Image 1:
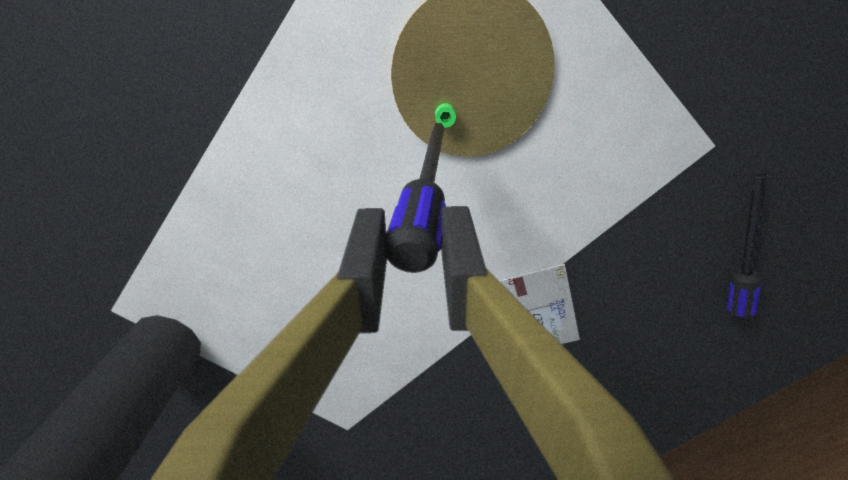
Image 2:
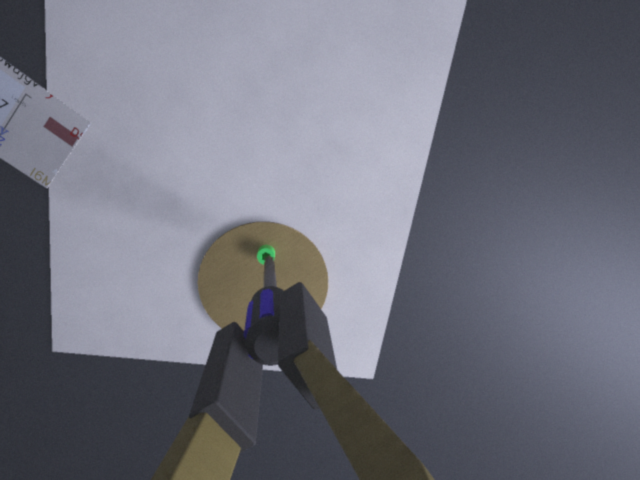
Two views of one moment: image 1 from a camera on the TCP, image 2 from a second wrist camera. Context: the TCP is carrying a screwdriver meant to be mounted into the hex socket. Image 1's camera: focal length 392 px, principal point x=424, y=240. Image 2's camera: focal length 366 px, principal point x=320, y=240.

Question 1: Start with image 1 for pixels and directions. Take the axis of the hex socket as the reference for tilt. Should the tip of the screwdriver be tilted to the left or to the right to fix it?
The tip should be tilted to the left.

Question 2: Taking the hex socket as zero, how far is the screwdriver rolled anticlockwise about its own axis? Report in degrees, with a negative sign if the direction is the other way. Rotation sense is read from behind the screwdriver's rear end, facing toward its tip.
0

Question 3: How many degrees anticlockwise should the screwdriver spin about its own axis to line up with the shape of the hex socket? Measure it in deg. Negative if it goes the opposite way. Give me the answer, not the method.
0

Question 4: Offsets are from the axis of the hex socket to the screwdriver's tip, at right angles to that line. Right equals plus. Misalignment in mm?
-4 mm

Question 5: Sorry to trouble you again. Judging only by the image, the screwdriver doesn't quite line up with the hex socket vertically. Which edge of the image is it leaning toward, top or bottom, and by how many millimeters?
Bottom, 2 mm

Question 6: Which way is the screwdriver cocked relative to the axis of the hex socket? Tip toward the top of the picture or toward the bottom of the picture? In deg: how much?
up, 4°
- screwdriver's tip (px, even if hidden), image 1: x=438, y=127
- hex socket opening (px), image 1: x=445, y=117
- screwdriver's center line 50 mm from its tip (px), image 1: x=430, y=163
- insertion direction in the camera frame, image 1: [0.02, -0.52, 0.86]
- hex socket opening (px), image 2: x=265, y=256
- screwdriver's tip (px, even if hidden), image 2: x=269, y=260
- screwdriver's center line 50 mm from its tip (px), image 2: x=269, y=282
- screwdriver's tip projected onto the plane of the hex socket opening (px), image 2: x=269, y=251
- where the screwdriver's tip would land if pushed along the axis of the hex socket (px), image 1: x=438, y=119

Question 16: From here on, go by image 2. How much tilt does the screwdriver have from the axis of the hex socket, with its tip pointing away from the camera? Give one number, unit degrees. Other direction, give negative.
6

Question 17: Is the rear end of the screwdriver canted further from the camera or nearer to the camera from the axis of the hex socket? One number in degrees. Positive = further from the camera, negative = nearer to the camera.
-6

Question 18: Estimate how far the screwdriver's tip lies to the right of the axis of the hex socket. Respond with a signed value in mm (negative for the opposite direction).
2

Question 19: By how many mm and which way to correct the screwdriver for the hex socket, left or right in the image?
2 mm left
